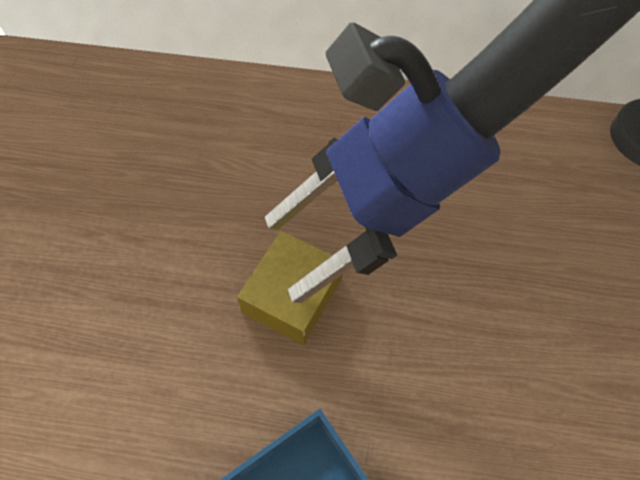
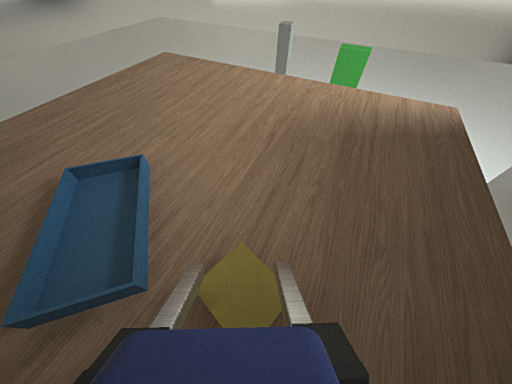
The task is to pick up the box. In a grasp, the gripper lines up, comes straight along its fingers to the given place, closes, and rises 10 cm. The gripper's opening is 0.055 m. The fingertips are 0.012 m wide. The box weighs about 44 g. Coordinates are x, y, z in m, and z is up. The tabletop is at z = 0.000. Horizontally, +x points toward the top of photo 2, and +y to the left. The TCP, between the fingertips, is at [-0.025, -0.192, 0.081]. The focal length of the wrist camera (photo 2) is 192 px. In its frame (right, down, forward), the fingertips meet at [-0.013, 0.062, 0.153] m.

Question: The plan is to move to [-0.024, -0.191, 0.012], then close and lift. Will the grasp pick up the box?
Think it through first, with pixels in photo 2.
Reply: Open fingertips: [217, 288] and [268, 287]
Their height above the table: 0.012 m
Way in: a finger hits the box at [274, 320].
Answer: No.

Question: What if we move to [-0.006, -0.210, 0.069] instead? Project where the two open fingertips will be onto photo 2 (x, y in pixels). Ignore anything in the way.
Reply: [230, 252] and [291, 251]

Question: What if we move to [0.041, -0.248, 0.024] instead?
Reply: [268, 229] and [312, 228]

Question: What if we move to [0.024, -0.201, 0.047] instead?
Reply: [226, 232] and [277, 232]

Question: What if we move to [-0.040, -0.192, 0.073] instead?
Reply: [203, 293] and [274, 291]
